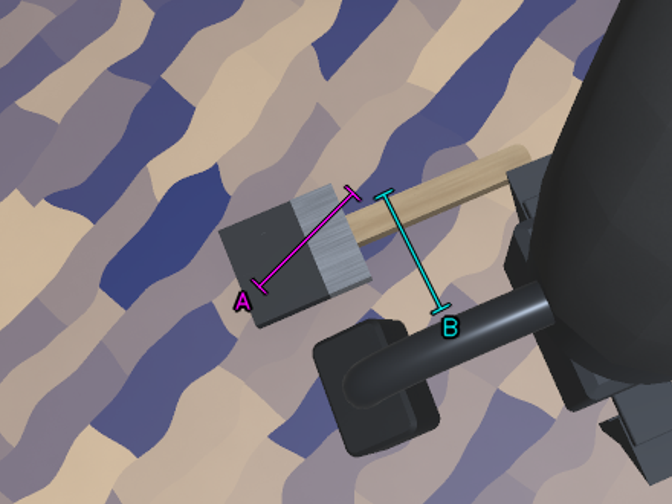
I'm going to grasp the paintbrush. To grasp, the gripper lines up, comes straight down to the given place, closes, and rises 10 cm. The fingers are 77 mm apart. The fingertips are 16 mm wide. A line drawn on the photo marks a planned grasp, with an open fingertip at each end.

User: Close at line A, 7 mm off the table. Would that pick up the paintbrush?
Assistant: No.
